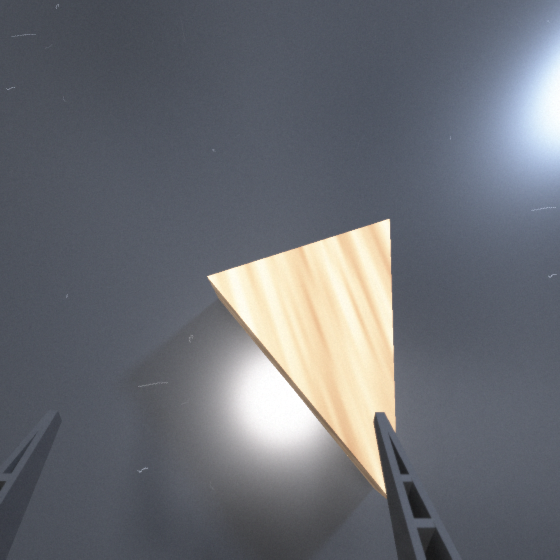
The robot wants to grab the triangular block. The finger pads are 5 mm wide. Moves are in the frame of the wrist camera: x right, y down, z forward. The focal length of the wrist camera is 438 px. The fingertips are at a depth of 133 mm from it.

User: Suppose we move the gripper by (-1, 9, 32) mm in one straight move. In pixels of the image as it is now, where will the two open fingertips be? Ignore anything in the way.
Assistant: (101, 413) and (354, 414)

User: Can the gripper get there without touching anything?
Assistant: No

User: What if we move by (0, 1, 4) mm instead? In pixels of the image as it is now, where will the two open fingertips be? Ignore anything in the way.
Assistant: (66, 414) and (371, 415)

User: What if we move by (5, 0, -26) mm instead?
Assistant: (27, 448) and (417, 449)

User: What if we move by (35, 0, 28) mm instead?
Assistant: (195, 392) and (454, 393)
